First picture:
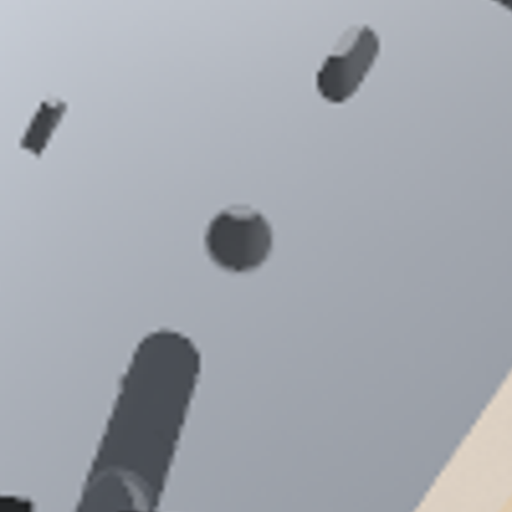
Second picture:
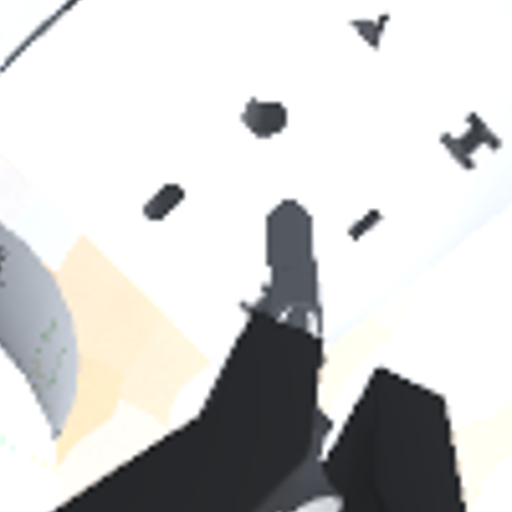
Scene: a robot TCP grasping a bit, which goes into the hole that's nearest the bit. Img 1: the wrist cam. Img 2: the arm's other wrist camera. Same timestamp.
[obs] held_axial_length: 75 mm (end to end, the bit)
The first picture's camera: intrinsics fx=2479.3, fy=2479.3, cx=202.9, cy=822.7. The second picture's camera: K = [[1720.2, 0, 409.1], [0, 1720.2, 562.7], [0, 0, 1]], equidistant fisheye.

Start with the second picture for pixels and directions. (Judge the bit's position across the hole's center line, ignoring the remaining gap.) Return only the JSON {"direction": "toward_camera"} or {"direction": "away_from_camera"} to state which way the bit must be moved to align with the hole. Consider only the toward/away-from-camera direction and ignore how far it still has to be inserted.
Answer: {"direction": "toward_camera"}
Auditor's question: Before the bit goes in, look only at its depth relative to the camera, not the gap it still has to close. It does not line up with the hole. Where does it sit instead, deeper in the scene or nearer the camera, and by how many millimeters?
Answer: Deeper in the scene, 2 mm
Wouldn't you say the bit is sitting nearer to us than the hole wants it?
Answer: No
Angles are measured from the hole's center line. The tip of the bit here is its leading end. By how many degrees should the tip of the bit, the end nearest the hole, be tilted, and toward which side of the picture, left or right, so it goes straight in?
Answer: 4° to the right
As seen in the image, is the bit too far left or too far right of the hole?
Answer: Too far right
